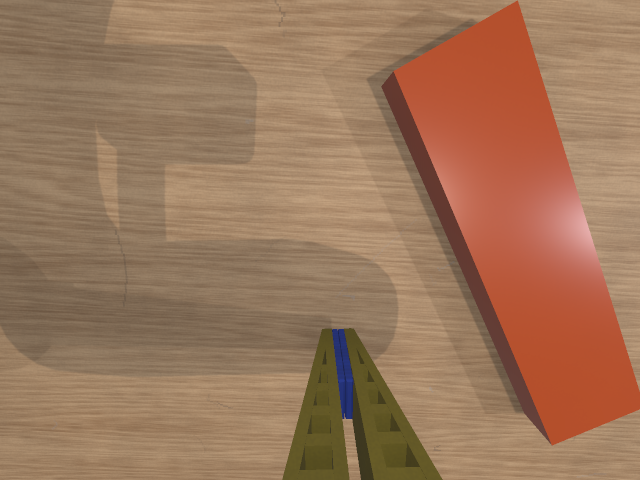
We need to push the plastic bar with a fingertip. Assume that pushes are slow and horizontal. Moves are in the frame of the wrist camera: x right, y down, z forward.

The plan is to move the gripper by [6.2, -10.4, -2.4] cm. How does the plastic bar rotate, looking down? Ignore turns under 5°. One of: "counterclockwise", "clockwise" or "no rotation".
clockwise
